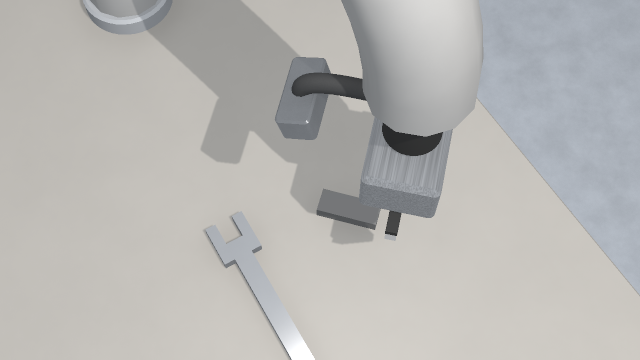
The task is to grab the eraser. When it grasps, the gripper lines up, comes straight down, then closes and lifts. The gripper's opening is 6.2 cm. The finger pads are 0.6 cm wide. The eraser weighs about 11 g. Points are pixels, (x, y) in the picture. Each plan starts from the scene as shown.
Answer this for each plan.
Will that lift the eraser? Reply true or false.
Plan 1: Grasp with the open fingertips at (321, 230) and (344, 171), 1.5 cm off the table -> false
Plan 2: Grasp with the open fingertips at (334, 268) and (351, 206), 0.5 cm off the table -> false
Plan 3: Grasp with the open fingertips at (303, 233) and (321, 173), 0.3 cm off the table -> false
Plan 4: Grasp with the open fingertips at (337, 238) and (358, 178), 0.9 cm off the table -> true
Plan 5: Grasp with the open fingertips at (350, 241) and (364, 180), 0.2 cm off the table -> true
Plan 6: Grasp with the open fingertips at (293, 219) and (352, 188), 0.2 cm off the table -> false
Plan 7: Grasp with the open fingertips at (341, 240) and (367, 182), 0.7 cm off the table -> true
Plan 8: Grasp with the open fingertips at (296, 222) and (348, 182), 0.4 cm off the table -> false
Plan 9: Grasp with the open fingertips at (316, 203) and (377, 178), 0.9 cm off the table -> false
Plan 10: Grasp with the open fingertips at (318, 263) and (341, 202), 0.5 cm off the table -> false
